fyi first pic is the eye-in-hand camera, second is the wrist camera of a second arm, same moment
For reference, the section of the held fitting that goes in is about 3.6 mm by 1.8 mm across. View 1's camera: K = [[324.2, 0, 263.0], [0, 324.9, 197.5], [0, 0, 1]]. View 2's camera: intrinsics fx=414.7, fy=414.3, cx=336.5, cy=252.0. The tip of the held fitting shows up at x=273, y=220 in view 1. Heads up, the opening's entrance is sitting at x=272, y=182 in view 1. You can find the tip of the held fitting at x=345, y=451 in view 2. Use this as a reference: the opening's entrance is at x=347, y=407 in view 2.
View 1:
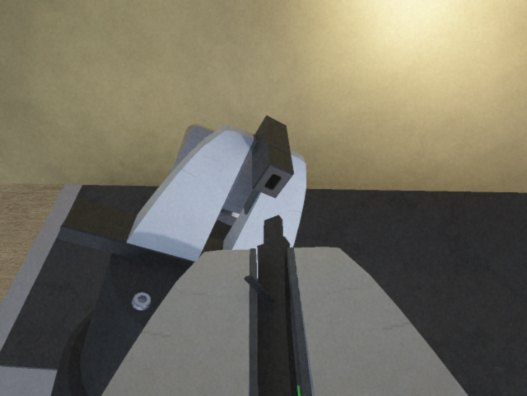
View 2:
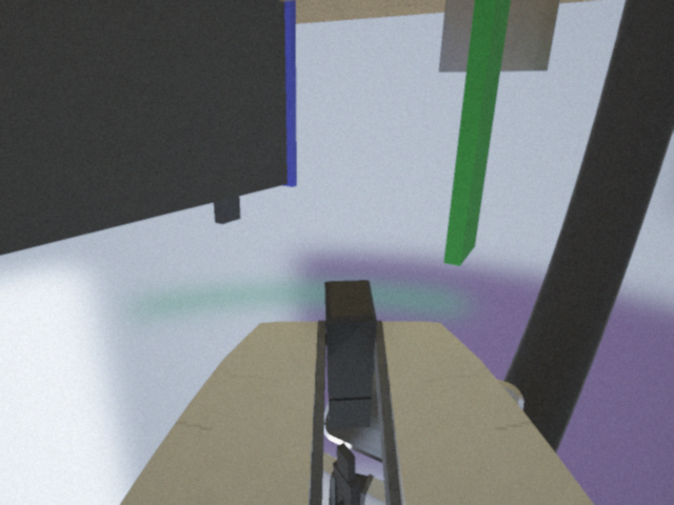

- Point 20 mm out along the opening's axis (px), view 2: x=346, y=470
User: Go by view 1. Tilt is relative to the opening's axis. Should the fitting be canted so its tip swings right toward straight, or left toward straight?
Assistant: Left
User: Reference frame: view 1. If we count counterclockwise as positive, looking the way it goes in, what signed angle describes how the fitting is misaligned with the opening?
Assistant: -32°
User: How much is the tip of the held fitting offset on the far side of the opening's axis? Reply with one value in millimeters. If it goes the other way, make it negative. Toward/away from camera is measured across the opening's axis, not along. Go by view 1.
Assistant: 1.4
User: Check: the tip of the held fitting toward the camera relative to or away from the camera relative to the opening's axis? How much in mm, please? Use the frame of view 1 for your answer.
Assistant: Away, 1.4 mm
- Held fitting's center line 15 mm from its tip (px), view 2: x=347, y=495
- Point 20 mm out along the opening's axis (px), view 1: x=277, y=249
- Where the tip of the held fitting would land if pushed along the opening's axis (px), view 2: x=346, y=414
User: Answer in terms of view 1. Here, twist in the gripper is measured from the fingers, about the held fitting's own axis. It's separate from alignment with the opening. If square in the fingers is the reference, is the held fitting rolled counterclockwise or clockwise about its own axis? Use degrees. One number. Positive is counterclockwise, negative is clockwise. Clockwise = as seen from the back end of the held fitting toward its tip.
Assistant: 28
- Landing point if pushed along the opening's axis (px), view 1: x=271, y=187
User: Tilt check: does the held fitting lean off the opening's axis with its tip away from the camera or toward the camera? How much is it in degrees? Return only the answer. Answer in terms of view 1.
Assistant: Toward, 1°
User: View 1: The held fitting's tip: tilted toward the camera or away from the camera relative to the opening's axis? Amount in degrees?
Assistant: Toward, 1°
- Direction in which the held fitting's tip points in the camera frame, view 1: [0.02, -0.66, 0.75]
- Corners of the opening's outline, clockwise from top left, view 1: x=273, y=173, x=281, y=177, x=272, y=190, x=264, y=186
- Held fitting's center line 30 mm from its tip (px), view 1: x=274, y=377
